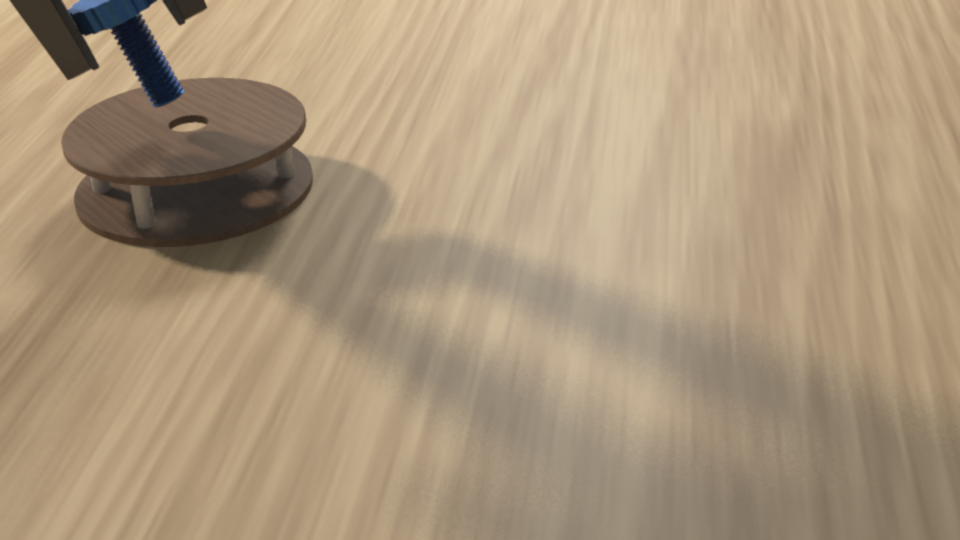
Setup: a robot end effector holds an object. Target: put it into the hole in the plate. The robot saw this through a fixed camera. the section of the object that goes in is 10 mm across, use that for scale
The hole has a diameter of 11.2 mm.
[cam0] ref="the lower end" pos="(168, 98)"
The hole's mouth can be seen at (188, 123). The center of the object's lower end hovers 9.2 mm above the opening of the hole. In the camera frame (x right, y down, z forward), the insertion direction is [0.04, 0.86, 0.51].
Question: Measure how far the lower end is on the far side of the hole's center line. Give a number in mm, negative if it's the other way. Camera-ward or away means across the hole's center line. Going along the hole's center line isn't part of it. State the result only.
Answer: -2.8
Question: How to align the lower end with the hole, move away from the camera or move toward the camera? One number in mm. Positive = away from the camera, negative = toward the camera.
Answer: 2.8
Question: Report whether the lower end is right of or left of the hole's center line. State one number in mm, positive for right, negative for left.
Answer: -4.2
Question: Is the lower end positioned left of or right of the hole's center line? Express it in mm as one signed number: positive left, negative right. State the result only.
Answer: 4.2
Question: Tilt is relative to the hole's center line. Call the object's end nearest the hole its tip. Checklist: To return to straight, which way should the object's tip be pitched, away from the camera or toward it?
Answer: The tip should be pitched 6° away from the camera.
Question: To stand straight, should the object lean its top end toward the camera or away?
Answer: toward
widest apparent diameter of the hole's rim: 40 px
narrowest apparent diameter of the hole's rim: 16 px
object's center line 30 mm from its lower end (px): (113, 1)
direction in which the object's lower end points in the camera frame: [0.38, 0.80, 0.46]
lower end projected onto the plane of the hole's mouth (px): (174, 129)
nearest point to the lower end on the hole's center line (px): (183, 93)
